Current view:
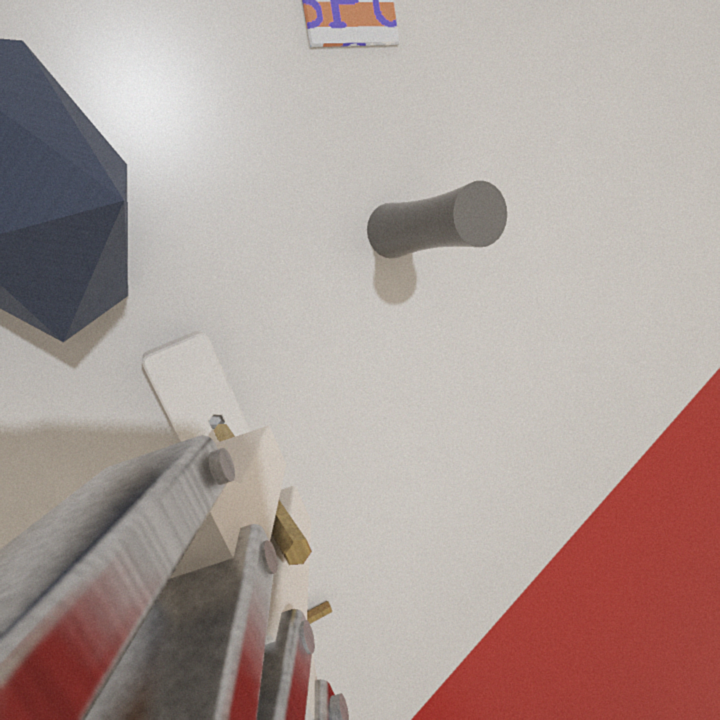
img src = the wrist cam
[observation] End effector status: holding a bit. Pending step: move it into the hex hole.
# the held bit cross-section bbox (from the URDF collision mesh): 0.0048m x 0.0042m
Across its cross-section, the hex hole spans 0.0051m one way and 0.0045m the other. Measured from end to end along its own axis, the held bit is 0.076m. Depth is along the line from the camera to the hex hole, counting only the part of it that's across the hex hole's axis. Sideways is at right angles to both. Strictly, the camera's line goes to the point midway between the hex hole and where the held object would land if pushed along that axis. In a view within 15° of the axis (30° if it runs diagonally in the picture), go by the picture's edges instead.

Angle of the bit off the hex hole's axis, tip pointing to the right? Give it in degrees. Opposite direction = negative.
0
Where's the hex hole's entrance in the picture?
(216, 422)
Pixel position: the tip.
(221, 430)
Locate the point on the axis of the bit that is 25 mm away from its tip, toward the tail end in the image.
(237, 456)
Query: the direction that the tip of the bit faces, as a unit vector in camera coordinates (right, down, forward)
[-0.40, -0.13, 0.91]
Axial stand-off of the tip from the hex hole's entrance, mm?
10 mm
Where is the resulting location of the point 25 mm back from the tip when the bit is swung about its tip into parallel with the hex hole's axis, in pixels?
(237, 457)
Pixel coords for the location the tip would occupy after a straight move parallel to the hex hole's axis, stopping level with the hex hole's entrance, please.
(216, 422)
